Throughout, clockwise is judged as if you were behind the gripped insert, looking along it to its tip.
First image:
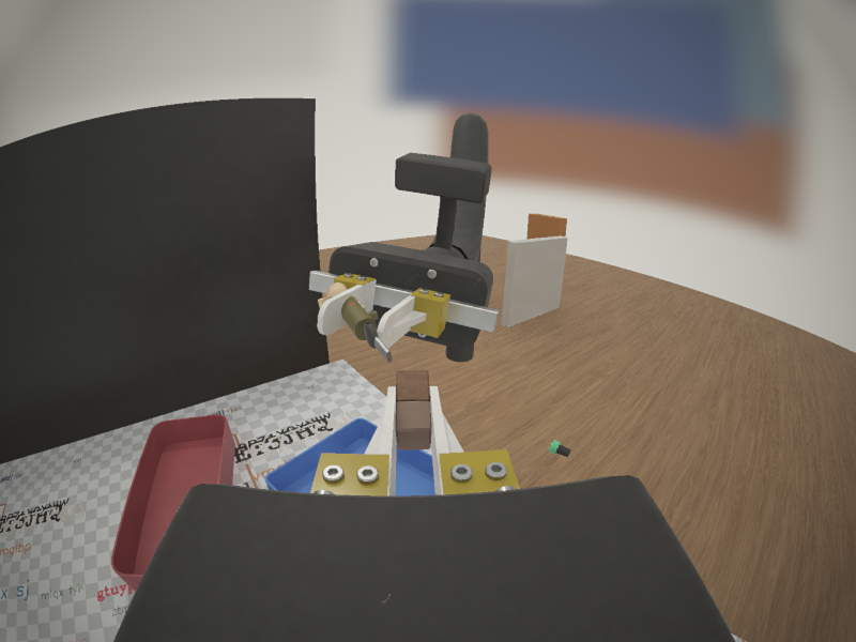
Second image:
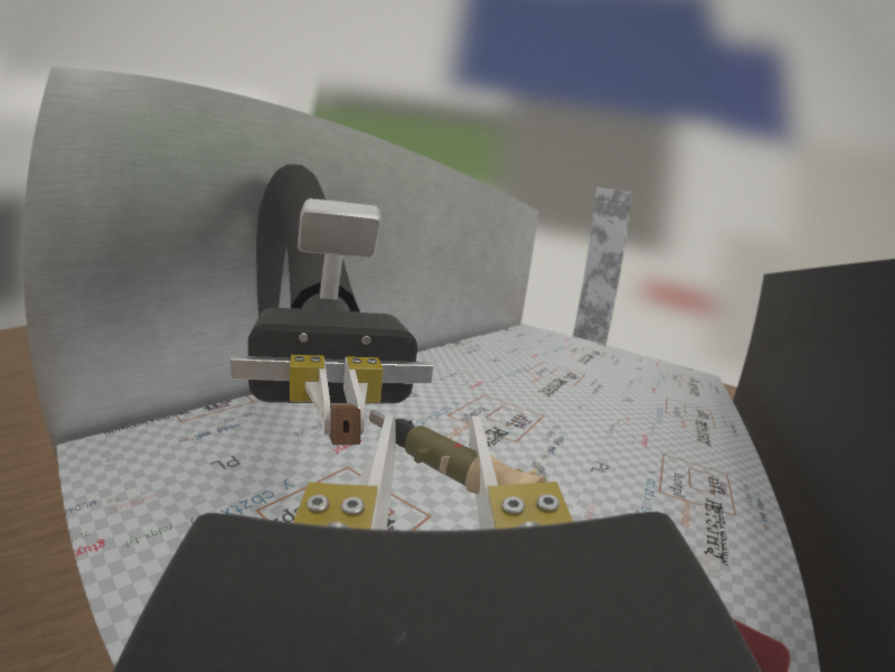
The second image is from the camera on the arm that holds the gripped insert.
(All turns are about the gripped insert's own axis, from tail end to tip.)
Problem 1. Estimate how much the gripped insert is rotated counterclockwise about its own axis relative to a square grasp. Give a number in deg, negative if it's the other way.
-13

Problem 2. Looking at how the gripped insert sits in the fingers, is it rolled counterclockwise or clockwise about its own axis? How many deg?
clockwise, 13°

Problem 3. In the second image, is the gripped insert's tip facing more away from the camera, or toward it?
away
